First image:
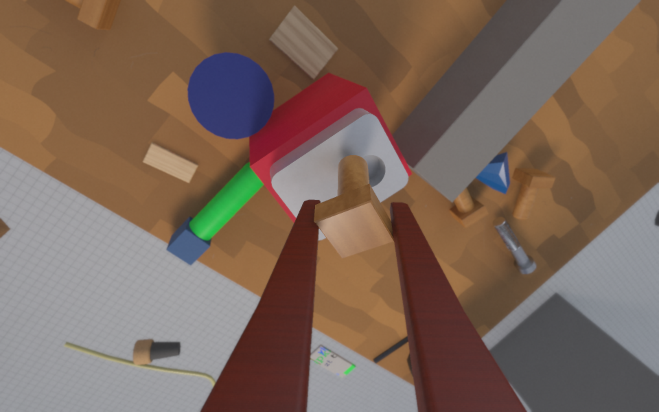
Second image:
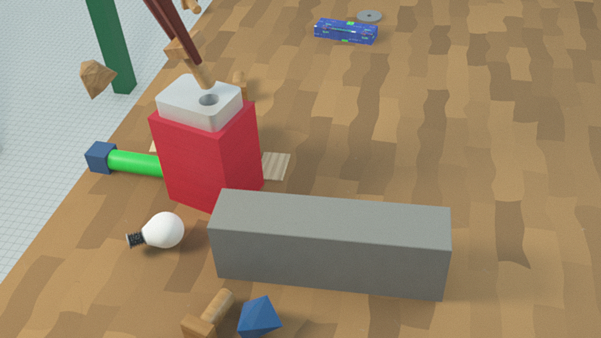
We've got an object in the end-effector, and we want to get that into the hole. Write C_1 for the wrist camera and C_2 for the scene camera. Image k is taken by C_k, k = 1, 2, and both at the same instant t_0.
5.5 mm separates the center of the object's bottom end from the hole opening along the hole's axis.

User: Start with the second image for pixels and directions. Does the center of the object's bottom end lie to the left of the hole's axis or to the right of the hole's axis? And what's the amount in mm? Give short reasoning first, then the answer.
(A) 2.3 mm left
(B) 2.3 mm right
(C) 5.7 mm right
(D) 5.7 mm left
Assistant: Tip at (209, 86), hole at (209, 99)
Gap along the axis ≈ 5.5 mm
Pushed straight in, it lands at (210, 91)
Its miss has a component of 2.9 px to the right
Scale that way ≈ 1.25 px/mm
Offset = 2.9 / 1.25 = 2.3 mm
=> B
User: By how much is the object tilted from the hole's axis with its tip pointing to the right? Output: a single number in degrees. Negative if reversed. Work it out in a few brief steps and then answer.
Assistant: Tip at (209, 86)
10 mm back along its center line: (203, 75)
If it were straight, that would be at (207, 75)
The difference has a component of 4.3 px to the left
At about 1.27 px/mm, that's 4.3 / 1.27 = 3.4 mm
Its tail end leans asin(3.4 / 10) = 20° that way, so its tip points to the right
=> 20
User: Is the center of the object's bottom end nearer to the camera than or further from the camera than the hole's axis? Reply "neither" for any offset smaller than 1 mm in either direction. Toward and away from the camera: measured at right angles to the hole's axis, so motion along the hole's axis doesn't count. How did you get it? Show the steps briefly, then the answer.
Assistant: The second image: tip at (209, 86), hole at (209, 99)
The first image: tip at (352, 165), hole at (369, 171)
Let g be the gap along the axis, d the offset away from the second image's camera, and s the offset to the right in the second image
s ≈ 2.3 mm
In the second image it looks 10.8 mm out along the axis: 0.83 g + 0.55 d = 10.8
In the first image it looks -7.4 mm out along the axis: 0.44 g - 0.78 d - 0.44 s = -7.4
Solving: g = 5.5 mm, d = 11.3 mm
=> Further
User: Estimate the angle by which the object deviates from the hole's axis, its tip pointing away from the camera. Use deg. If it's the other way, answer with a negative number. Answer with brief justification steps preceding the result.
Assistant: Tip at (209, 86)
10 mm back along its center line: (203, 75)
If it were straight, that would be at (207, 75)
The difference has a component of 0.8 px further from the camera
At about 0.66 px/mm, that's 0.8 / 0.66 = 1.2 mm
Its tail end leans asin(1.2 / 10) = 7° that way, so its tip points nearer to the camera
=> -7
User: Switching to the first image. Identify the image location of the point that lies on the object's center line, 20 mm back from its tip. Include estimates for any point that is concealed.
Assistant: (353, 192)
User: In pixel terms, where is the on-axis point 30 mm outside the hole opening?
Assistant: (390, 194)
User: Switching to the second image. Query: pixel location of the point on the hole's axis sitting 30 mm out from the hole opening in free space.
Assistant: (203, 67)
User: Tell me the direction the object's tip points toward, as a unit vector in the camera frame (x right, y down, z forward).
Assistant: [0.40, 0.72, 0.57]
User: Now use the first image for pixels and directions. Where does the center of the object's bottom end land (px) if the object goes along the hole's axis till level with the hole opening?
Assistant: (349, 161)
